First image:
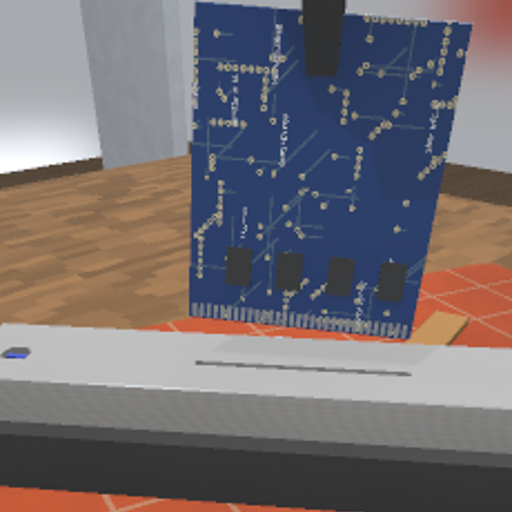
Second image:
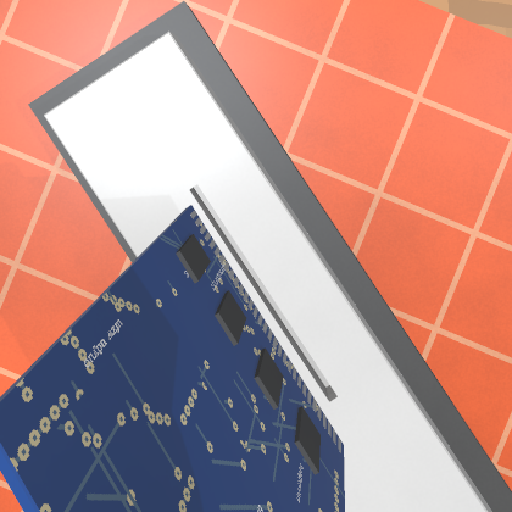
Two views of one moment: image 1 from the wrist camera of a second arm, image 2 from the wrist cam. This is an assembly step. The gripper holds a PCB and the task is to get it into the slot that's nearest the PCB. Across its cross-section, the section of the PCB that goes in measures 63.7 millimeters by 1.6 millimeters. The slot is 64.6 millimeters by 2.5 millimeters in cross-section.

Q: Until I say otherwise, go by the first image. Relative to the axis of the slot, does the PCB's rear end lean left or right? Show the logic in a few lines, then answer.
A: Leading end at (298, 327)
50 mm back along its center line: (320, 117)
If it were straight, that would be at (307, 118)
The difference has a component of 13.7 px right
At about 4.16 px/mm, that's 13.7 / 4.16 = 3.3 mm
Its rear end leans asin(3.3 / 50) = 4° that way, so its leading end points left
Answer: Right
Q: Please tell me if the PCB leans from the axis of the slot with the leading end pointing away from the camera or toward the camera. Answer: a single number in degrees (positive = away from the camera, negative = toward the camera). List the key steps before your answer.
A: If it were straight, the PCB would be seen about 68° from end-on
It's seen about 78° from end-on
Its rear end leans 78 - 68 = 10° away from the camera, so its leading end points toward the camera
Answer: -10
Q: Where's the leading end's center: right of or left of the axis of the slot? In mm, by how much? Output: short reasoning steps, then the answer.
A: Leading end at (298, 327), slot at (301, 368)
Gap along the axis ≈ 11.8 mm
Pushed straight in, it lands at (296, 366)
Its miss has a component of 4.7 px left
Scale that way ≈ 3.35 px/mm
Offset = 4.7 / 3.35 = 1.4 mm
Answer: Left, 1.4 mm
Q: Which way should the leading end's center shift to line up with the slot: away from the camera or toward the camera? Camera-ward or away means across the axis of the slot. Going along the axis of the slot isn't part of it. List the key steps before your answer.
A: The first image: leading end at (298, 327), slot at (301, 368)
The second image: leading end at (263, 323), slot at (263, 292)
Let g be the gap along the axis, d the offset away from the first image's camera, and s the offset to the right in the first image
s ≈ -1.4 mm
In the first image it looks 11.3 mm out along the axis: 0.9 g + 0.43 d = 11.3
In the second image it looks -0.5 mm across the axis (right is positive): -0.84 d - 0.54 s = -0.5
Solving: g = 11.8 mm, d = 1.5 mm
Answer: Toward
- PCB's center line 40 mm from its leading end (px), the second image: (225, 463)
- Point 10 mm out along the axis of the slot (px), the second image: (264, 311)
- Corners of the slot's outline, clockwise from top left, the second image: (189, 190), (198, 185), (337, 395), (328, 401)
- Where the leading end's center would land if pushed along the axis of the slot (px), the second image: (261, 300)
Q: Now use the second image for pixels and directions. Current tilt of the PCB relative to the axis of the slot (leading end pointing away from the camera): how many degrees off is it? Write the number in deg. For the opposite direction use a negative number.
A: -2
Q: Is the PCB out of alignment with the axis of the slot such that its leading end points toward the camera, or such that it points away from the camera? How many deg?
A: Toward, 2°
